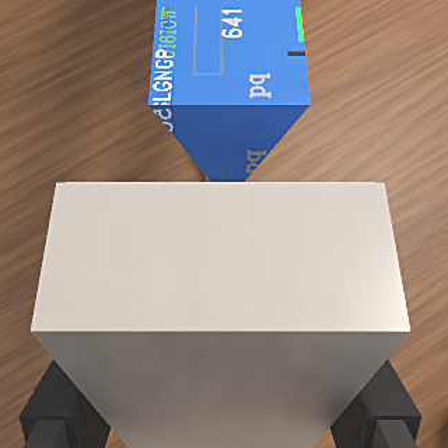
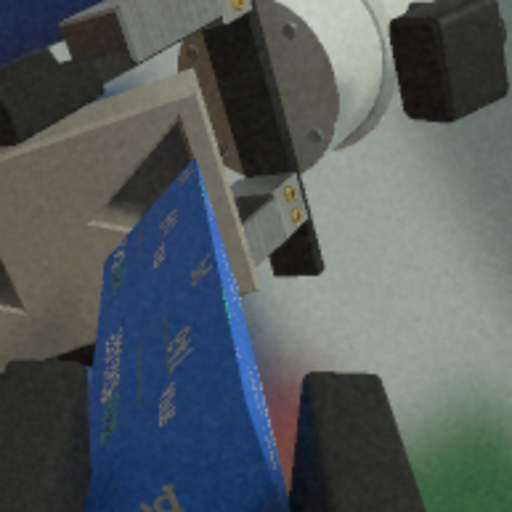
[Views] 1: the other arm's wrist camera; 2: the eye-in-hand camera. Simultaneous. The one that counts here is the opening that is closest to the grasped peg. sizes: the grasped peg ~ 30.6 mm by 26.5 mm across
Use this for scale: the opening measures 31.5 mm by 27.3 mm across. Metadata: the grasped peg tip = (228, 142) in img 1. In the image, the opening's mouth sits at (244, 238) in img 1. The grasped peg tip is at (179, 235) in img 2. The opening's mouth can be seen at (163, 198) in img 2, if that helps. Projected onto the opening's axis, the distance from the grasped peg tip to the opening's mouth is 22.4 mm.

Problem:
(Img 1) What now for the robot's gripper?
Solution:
Move the grasped peg 2.9 mm right and 2.4 mm farther from the camera. Then slide it straight in.
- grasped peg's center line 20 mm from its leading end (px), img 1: (228, 75)
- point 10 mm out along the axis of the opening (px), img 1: (243, 197)
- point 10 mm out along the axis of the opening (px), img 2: (163, 210)
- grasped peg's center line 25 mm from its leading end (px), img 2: (183, 275)
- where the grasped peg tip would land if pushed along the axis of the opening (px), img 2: (176, 206)
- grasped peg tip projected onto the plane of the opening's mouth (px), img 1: (229, 231)

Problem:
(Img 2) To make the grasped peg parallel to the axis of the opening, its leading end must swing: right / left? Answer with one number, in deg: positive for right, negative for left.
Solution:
0

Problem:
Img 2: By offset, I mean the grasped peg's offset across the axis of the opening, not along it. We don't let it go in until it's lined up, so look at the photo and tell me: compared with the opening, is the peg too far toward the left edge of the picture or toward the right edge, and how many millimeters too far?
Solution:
Toward the right edge, 3.0 mm

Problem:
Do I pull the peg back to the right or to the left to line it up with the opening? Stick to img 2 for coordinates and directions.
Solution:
left
